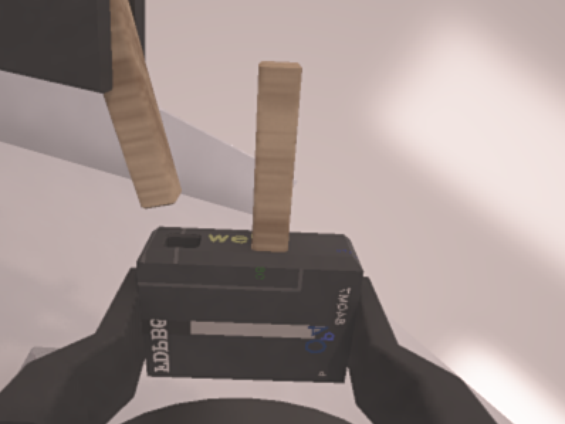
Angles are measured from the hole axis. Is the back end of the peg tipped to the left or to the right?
left
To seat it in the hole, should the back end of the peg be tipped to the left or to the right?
right
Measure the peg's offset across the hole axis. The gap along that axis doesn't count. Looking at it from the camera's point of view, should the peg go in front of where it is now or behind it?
front
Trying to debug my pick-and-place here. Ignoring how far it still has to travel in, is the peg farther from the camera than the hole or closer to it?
Farther
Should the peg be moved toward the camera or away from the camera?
toward the camera
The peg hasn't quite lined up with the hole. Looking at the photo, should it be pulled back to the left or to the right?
It should be pulled back to the right.
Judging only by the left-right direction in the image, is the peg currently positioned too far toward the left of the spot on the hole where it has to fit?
Yes
